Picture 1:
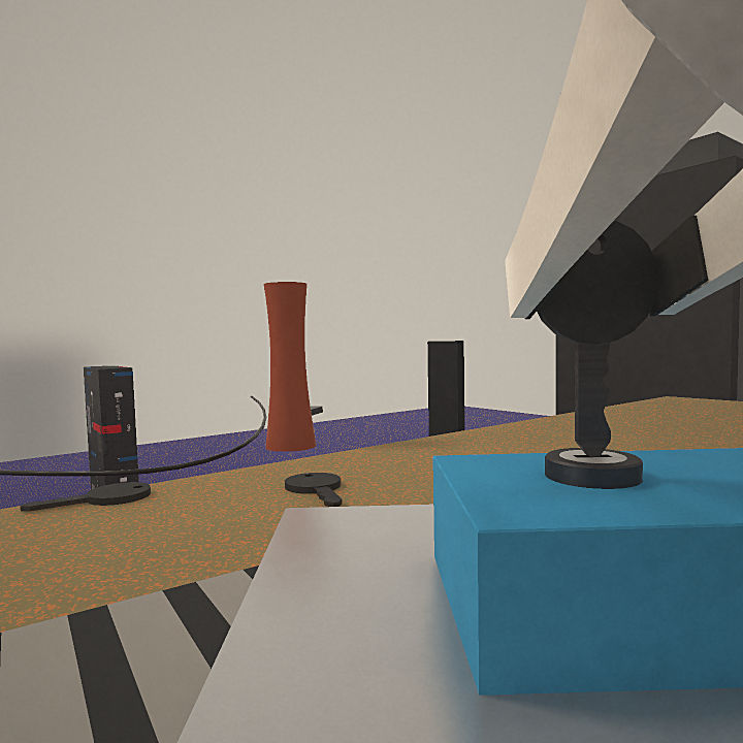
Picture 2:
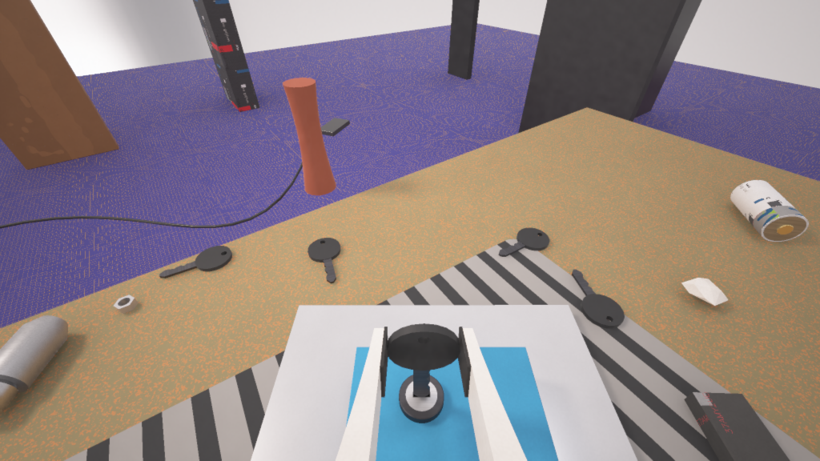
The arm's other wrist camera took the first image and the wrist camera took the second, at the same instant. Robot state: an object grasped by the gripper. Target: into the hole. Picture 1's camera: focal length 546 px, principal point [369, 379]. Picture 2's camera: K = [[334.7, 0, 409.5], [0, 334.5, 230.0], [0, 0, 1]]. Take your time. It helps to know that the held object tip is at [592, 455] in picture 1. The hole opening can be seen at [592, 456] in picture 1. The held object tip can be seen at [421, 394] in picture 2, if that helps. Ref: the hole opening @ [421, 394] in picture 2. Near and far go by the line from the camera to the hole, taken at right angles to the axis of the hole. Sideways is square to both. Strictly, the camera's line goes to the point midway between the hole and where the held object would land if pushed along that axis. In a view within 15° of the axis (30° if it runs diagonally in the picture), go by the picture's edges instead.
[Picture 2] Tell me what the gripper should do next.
It's lined up and straight, so push it straight in.
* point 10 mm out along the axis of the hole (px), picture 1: [592, 406]
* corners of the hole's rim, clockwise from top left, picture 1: [572, 455], [607, 454], [612, 457], [577, 458]
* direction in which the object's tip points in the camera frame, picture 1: [0.03, 1.00, 0.07]
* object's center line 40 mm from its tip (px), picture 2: [423, 339]
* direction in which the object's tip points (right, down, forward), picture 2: [0.00, 0.77, 0.64]
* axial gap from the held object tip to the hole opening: 0.2 mm
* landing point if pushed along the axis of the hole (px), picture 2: [421, 395]
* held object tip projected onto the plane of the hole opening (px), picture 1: [592, 456]
